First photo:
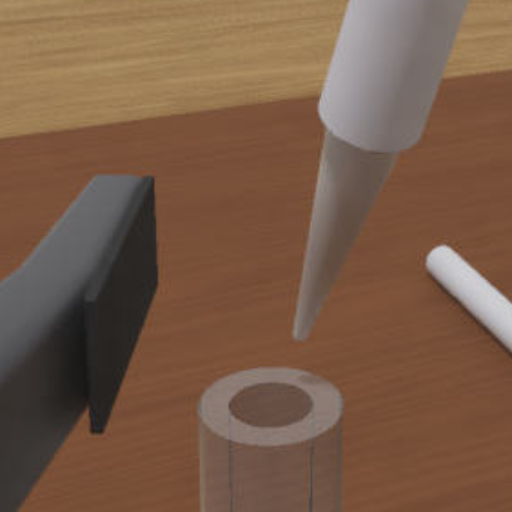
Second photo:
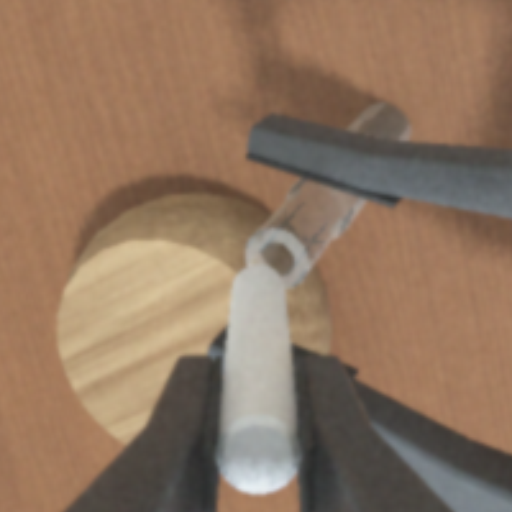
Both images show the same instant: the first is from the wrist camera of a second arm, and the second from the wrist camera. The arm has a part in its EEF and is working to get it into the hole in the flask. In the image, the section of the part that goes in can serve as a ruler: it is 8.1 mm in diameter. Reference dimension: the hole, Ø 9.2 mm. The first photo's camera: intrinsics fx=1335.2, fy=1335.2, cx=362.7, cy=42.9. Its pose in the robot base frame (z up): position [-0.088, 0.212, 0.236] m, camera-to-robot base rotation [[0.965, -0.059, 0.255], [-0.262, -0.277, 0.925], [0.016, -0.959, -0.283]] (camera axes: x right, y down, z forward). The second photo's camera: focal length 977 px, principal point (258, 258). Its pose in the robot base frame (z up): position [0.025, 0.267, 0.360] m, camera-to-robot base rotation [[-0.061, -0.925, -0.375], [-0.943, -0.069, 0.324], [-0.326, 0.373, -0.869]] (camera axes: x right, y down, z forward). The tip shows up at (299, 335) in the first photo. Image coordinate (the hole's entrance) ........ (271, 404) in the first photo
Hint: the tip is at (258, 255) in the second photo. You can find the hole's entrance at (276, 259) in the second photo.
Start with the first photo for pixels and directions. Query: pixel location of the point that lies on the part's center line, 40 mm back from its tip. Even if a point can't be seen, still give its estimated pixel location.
(396, 38)

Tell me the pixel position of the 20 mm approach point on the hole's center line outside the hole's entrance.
(270, 235)

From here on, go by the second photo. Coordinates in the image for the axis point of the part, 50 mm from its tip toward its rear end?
(258, 318)

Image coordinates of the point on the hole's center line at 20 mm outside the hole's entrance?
(248, 293)

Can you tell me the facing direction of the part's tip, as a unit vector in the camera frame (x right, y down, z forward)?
[0.00, -0.23, 0.97]

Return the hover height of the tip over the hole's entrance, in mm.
6.9 mm

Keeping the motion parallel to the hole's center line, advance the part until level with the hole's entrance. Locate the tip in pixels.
(268, 244)

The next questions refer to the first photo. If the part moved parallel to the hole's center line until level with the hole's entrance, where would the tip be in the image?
(299, 391)

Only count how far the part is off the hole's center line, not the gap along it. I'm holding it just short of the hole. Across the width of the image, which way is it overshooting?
To the right.

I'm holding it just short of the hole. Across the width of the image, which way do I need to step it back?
To the left.

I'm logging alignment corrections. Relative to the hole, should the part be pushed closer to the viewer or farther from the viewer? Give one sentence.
It should be pushed closer to the viewer.

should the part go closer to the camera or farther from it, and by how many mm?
closer to the camera, 2.6 mm

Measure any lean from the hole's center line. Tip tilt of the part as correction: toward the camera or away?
As correction, the tip should be tilted 17° toward the camera.

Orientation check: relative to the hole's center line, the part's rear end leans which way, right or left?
right

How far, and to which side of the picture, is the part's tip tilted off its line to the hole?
13° to the left
